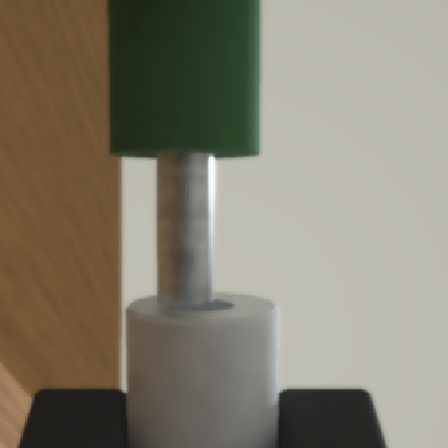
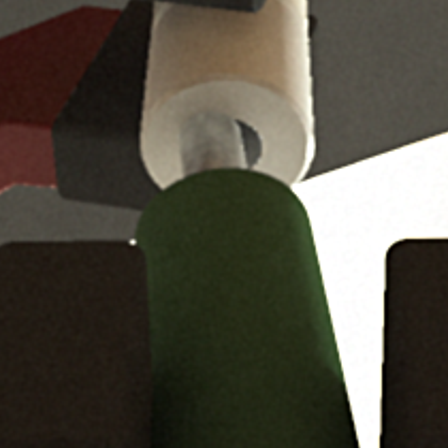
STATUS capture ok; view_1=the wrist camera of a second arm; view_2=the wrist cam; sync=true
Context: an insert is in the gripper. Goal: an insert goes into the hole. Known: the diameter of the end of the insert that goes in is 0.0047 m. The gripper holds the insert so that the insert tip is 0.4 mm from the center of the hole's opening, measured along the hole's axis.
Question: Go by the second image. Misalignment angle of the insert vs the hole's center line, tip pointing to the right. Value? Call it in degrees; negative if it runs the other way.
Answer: -6

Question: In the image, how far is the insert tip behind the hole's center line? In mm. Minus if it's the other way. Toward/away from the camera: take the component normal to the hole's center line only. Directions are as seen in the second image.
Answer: -1.4

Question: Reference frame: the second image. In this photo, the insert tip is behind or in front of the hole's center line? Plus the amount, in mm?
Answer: In front, 1.4 mm

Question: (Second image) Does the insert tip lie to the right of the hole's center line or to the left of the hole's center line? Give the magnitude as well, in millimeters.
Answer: Left, 1.4 mm

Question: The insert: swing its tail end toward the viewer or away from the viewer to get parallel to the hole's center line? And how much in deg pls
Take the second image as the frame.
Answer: 0°

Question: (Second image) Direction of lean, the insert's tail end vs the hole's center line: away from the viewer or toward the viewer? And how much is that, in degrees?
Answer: 0°
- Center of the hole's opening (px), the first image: (202, 304)
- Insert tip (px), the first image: (185, 303)
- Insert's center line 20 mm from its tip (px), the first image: (184, 57)
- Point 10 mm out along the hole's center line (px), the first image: (202, 186)
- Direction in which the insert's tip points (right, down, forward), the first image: [0.00, 0.99, 0.12]
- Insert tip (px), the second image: (209, 135)
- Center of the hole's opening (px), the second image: (227, 148)
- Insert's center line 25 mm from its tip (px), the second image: (242, 370)
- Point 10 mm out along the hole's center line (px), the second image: (225, 231)
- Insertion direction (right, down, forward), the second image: [-0.02, -0.57, 0.82]
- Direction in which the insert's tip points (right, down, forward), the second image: [-0.13, -0.57, 0.81]
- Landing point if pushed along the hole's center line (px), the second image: (209, 132)
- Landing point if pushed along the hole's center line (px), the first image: (185, 307)

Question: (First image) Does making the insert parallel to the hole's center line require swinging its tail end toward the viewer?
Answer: Yes

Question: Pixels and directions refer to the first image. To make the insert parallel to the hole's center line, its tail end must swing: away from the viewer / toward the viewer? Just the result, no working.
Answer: Toward

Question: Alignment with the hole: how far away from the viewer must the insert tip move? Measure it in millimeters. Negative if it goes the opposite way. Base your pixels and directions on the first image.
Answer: +1.3

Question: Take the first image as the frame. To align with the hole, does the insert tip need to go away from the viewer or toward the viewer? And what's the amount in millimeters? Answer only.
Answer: Away, 1.3 mm
